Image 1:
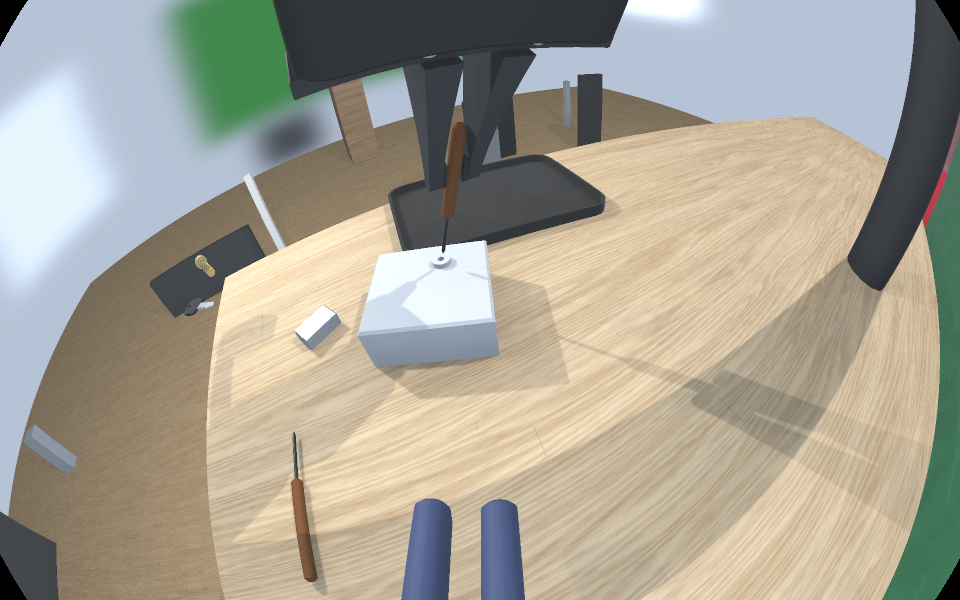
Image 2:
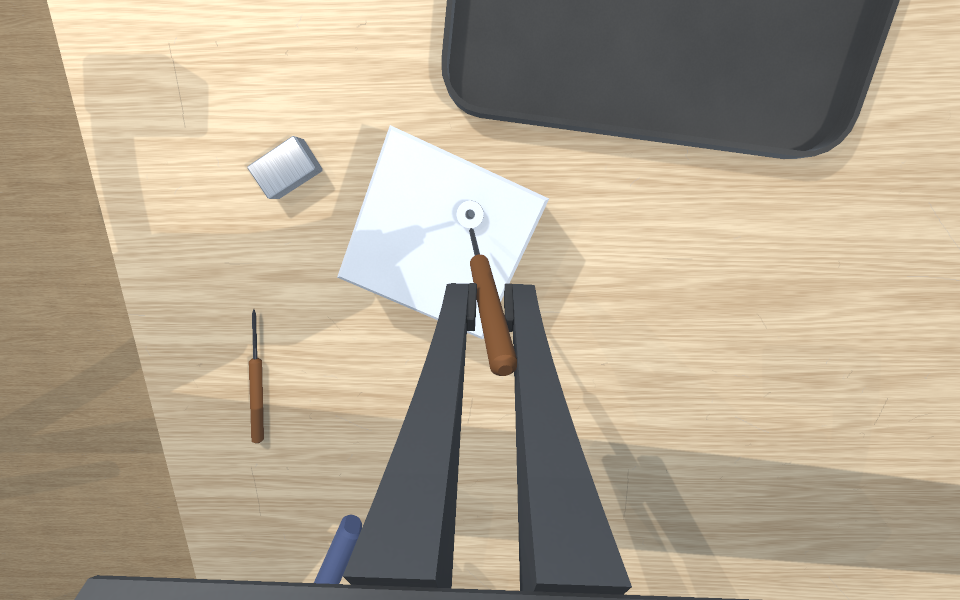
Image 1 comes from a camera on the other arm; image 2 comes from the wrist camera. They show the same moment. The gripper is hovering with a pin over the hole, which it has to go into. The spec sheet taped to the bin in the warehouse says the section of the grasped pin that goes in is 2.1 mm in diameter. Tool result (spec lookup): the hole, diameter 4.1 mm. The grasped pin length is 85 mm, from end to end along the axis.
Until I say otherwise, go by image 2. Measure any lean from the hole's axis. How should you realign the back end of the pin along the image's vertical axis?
Tilt it up

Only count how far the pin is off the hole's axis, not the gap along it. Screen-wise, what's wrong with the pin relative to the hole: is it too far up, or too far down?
It's too far down on the screen.

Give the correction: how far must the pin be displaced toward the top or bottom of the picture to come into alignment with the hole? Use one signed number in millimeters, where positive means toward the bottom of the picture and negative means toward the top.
-5.2 mm

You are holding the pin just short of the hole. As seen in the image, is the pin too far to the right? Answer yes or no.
Yes

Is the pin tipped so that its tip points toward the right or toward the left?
Its tip points toward the left.

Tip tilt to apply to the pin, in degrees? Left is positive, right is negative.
-8°
